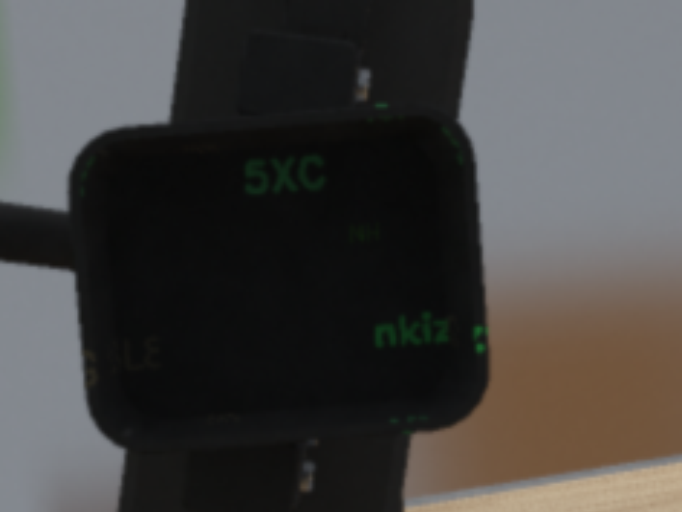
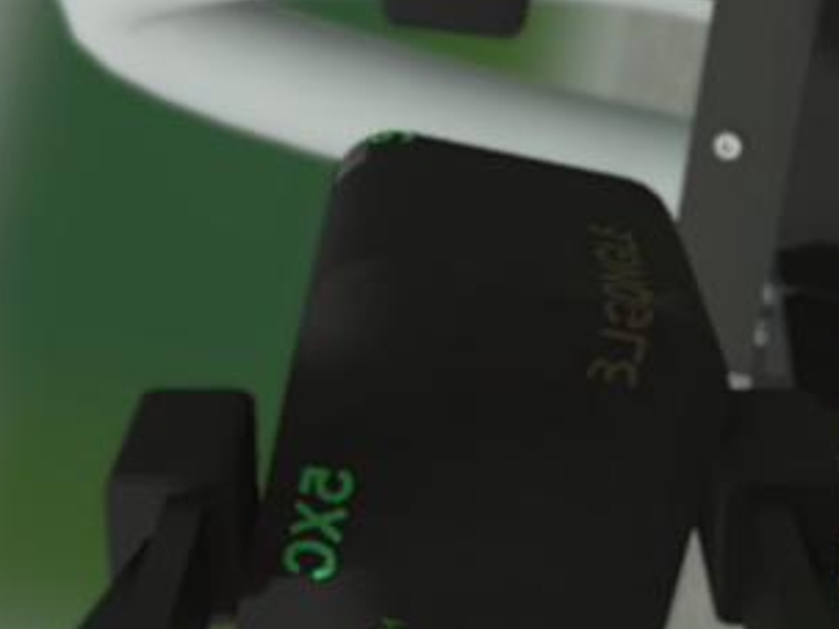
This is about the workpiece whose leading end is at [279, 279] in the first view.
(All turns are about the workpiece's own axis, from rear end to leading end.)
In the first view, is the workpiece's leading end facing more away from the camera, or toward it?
toward
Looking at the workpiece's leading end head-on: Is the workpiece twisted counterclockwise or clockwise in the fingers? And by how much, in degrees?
counterclockwise, 13°
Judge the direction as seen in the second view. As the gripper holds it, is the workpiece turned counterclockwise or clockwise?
clockwise
